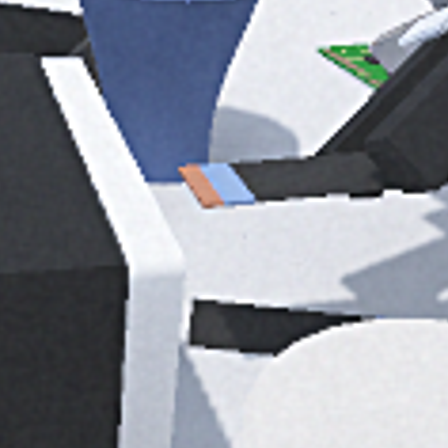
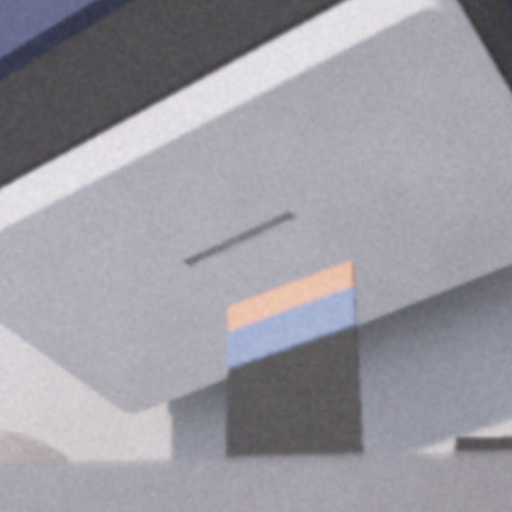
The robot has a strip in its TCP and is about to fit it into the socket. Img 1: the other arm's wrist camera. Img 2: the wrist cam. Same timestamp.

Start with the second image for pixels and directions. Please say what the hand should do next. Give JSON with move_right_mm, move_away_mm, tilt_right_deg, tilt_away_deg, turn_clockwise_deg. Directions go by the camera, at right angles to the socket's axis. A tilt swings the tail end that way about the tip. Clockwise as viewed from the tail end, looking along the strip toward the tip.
{"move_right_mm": -6.7, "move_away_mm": 9.3, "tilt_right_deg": 1, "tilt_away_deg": 2, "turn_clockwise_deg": -3}
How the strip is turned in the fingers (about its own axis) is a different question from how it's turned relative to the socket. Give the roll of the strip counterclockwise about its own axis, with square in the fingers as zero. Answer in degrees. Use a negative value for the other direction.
27
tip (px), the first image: [190, 187]
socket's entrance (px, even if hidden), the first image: [116, 241]
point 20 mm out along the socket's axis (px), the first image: [224, 233]
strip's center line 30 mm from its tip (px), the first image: [339, 173]
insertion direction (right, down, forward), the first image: [-0.97, 0.05, -0.24]
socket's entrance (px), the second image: [238, 240]
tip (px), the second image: [290, 286]
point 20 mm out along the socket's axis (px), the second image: [239, 355]
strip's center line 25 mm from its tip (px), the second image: [292, 451]
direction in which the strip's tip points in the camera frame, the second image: [-0.01, -0.84, 0.54]
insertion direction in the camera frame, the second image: [-0.03, -0.86, 0.52]
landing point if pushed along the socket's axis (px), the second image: [286, 192]
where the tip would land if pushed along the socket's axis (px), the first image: [105, 192]
